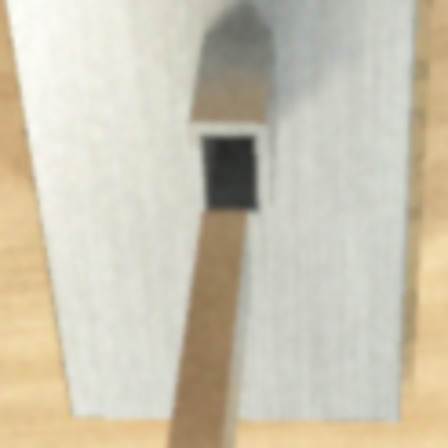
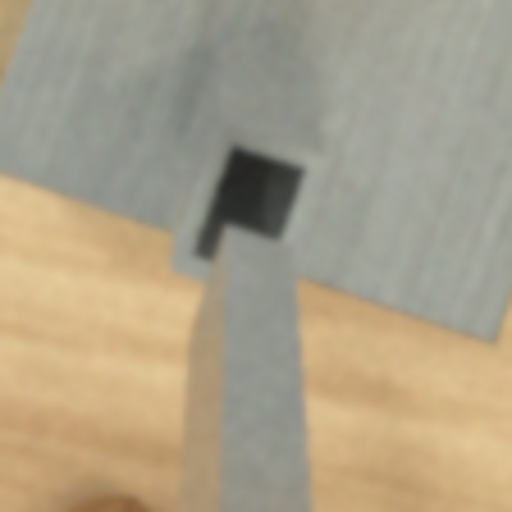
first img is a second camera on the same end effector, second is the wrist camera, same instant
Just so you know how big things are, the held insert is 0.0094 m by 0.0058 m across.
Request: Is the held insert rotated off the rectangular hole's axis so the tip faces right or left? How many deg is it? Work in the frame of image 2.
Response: 0°
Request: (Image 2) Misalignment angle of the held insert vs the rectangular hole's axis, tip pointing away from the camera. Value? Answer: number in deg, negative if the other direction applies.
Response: 0
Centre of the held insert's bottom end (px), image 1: [227, 245]
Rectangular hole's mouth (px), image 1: [229, 174]
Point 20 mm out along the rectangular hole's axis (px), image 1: [219, 254]
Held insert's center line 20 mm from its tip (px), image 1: [216, 335]
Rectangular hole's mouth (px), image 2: [249, 214]
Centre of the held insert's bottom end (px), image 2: [241, 289]
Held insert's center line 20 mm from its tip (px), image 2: [241, 409]
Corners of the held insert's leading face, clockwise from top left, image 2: [226, 223], [294, 245], [256, 355], [189, 333]
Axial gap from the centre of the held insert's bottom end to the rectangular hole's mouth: 17 mm
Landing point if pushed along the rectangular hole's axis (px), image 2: [242, 208]
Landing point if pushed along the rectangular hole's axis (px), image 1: [235, 177]
